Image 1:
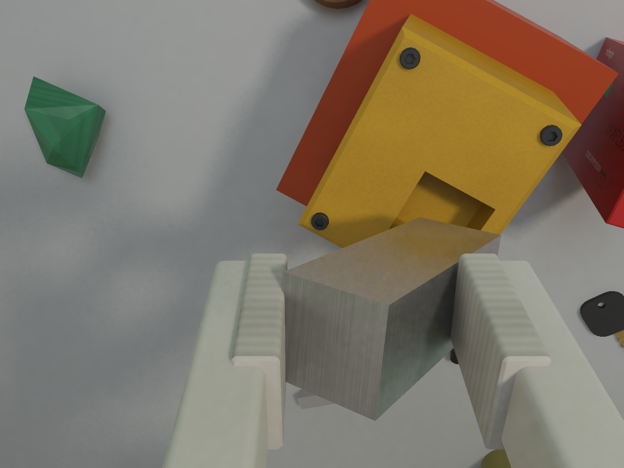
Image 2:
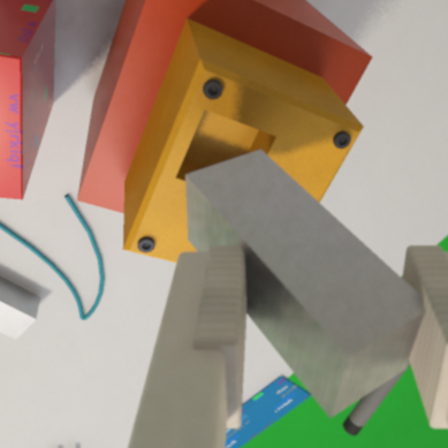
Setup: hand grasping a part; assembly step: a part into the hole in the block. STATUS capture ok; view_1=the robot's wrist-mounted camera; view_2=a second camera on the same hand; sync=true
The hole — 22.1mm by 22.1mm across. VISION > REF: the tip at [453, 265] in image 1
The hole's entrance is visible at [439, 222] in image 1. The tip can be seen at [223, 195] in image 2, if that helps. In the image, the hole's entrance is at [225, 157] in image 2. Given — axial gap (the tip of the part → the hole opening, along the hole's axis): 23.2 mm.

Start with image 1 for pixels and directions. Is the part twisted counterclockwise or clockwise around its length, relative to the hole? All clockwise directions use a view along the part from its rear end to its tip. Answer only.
counterclockwise
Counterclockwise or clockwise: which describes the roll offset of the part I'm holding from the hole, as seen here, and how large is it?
Counterclockwise, 25.5°.
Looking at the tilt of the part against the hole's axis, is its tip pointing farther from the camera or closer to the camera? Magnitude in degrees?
12.6° farther
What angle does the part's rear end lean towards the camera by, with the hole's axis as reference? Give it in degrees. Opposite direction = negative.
12.6
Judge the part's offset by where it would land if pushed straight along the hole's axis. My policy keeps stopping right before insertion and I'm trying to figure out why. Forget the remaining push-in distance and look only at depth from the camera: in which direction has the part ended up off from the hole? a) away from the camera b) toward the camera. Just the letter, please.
a
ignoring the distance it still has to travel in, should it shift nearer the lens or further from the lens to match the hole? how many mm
nearer the lens, 1.9 mm
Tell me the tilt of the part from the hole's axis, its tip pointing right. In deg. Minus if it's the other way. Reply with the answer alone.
22.0
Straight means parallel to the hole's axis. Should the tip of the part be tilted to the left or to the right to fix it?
The tip should be tilted to the left.
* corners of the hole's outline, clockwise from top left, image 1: [425, 171], [495, 209], [452, 269], [385, 234]
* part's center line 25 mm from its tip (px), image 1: [409, 293]
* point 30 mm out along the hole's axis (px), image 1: [438, 271]
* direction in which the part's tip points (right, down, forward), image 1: [0.57, -0.19, 0.80]
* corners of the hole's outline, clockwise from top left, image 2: [204, 109], [276, 136], [244, 199], [175, 178]
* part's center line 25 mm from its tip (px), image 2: [282, 258]
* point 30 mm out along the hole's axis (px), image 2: [243, 213]
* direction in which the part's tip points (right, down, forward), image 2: [-0.57, -0.59, 0.58]
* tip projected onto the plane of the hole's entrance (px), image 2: [212, 153]
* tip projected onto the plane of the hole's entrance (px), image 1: [451, 228]
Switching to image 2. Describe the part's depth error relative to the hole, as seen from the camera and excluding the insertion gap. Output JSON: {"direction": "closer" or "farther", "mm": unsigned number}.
{"direction": "closer", "mm": 2.3}
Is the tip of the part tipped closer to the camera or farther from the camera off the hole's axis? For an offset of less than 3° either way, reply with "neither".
closer
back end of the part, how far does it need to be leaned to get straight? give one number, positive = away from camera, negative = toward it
-14.7°
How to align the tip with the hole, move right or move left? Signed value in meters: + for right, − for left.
0.0033
